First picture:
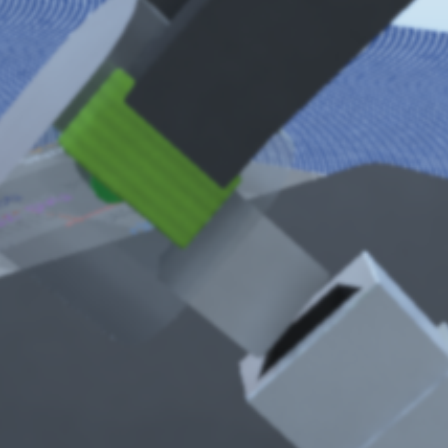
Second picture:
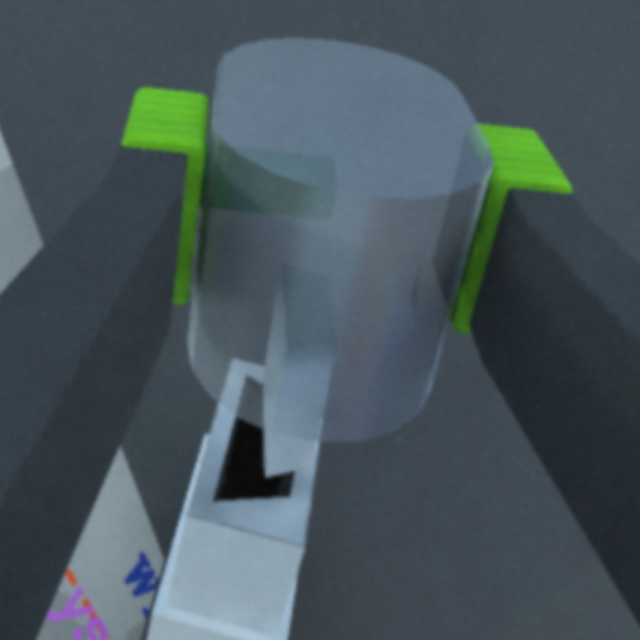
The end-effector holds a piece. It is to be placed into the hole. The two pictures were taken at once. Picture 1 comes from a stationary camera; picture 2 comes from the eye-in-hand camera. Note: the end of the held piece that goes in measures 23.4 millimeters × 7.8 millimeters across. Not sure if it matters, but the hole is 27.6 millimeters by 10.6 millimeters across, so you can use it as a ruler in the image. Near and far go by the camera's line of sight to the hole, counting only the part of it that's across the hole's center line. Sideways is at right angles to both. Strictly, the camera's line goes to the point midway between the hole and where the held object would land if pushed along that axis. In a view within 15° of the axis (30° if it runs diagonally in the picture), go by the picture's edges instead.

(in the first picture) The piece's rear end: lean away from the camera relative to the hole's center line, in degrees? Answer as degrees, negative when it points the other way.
-3
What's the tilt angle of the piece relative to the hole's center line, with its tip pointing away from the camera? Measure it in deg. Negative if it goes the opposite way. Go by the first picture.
+3
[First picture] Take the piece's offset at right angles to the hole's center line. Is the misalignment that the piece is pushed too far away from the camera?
Yes
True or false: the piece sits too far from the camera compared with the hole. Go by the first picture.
True
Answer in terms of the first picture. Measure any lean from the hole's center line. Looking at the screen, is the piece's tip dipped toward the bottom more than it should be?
No
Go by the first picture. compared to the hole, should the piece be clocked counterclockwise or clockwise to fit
clockwise
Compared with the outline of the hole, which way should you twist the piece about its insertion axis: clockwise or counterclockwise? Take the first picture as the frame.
Twist it clockwise.
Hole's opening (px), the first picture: (306, 324)
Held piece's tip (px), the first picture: (290, 313)
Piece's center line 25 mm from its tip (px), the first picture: (198, 235)
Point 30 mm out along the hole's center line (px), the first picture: (201, 219)
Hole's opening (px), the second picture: (264, 441)
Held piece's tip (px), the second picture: (285, 429)
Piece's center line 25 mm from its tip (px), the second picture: (306, 314)
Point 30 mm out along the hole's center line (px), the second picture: (298, 313)
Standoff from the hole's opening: 3 mm
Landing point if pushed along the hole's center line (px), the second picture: (282, 441)
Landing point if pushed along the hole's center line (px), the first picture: (300, 322)
